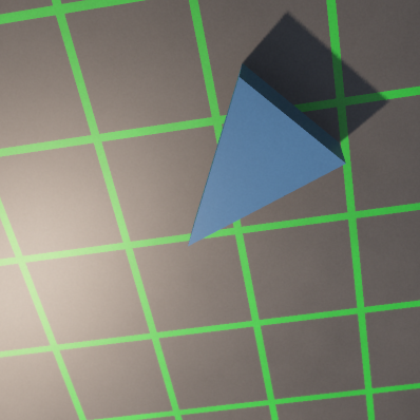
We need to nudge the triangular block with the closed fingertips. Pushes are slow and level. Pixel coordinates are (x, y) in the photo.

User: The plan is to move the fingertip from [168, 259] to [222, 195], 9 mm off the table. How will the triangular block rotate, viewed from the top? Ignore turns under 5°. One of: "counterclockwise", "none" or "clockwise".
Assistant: none
